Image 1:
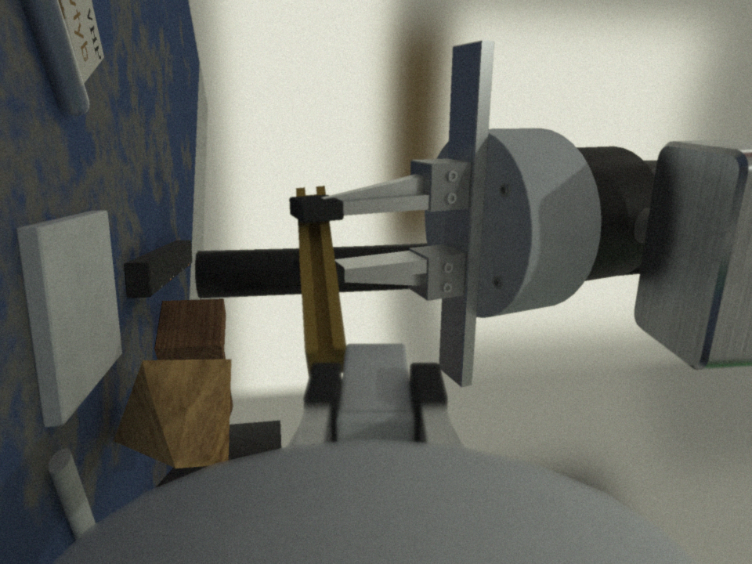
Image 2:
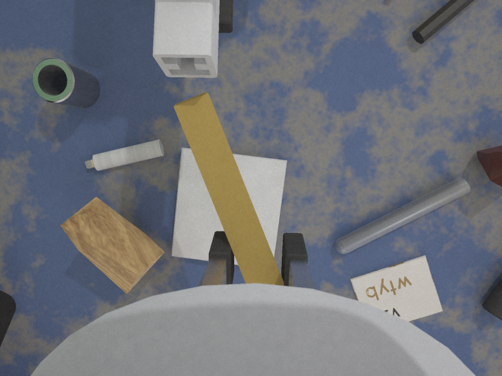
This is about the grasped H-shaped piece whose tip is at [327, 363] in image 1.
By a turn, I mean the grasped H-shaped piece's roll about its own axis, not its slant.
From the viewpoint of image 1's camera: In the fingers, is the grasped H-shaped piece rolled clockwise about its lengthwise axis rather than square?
No

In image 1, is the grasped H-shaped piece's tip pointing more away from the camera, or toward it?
Toward

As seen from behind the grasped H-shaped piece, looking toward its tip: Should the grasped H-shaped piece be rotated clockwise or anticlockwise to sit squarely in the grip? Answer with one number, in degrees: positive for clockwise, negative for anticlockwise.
-4

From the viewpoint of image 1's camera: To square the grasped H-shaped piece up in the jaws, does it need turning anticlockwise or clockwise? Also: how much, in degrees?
Clockwise, 4 degrees
